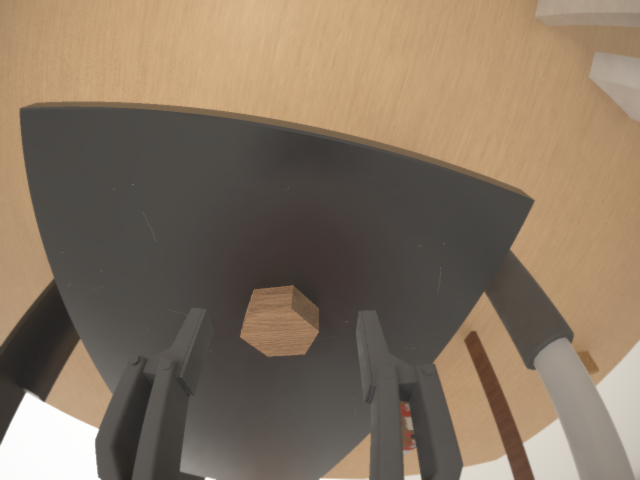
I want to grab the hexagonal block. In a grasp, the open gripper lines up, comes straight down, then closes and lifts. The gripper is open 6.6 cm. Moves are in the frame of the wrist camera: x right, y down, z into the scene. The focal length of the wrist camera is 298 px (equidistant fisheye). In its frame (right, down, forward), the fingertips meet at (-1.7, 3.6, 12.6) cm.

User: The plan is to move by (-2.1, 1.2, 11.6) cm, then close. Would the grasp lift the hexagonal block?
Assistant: No.

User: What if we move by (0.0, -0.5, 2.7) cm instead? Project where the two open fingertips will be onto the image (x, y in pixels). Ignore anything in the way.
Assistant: (227, 298) and (350, 299)

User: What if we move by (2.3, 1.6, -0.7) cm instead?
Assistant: (257, 362) and (408, 359)

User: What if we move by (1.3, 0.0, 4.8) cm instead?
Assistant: (258, 300) and (368, 299)

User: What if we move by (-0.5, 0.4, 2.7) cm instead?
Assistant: (219, 314) and (341, 316)
